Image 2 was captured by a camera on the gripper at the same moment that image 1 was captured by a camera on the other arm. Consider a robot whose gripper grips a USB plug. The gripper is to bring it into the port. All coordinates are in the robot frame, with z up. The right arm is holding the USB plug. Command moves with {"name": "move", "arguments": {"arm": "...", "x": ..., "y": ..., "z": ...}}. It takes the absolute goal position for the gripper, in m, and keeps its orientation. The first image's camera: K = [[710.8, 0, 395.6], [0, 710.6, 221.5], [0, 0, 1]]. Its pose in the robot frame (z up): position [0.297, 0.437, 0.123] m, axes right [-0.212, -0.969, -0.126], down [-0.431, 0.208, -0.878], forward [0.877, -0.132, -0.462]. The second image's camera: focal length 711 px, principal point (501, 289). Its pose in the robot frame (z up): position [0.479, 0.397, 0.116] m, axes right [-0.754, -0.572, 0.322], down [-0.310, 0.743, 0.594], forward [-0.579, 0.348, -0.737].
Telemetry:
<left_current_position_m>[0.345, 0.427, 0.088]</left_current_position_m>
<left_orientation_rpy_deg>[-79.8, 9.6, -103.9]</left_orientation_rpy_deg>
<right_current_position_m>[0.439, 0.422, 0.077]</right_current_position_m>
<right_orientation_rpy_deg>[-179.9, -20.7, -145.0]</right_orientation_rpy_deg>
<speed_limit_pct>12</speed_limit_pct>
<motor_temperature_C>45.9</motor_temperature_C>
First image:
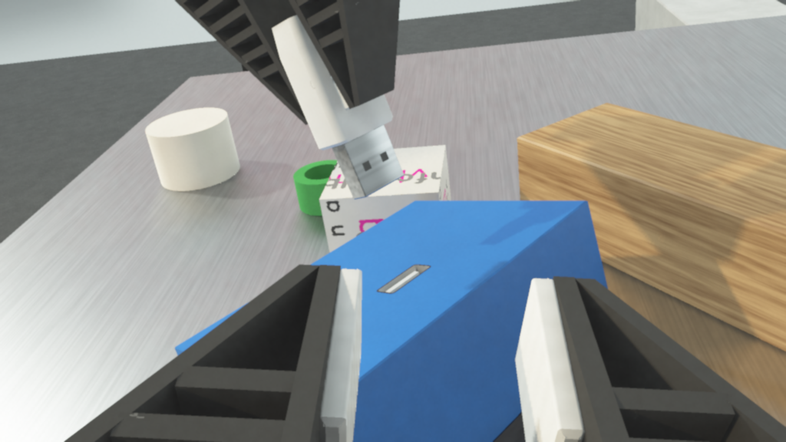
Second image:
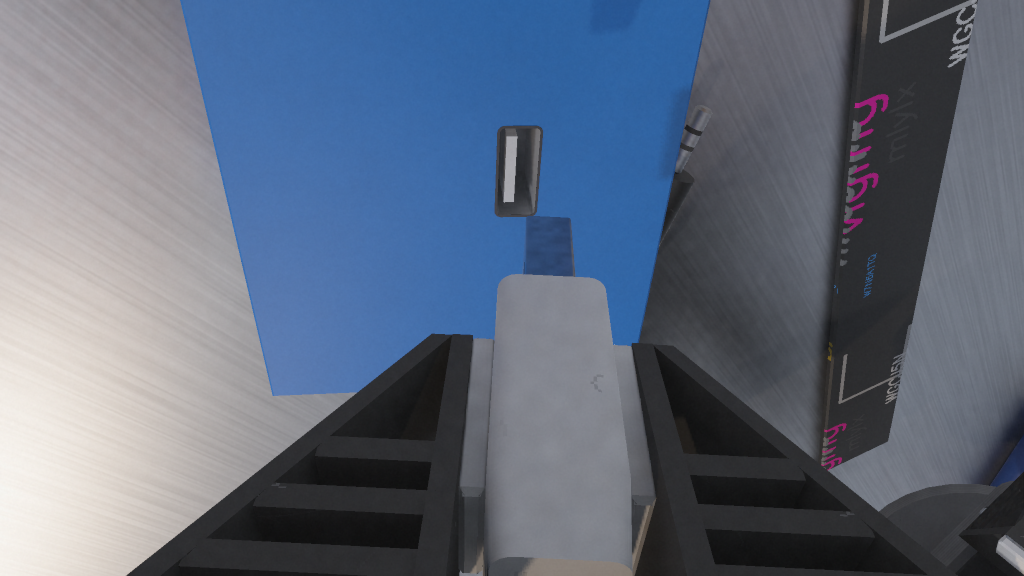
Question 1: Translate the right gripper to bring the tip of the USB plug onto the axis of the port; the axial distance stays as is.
{"name": "move", "arguments": {"arm": "right", "x": 0.439, "y": 0.423, "z": 0.077}}

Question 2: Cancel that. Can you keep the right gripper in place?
{"name": "move", "arguments": {"arm": "right", "x": 0.439, "y": 0.422, "z": 0.077}}
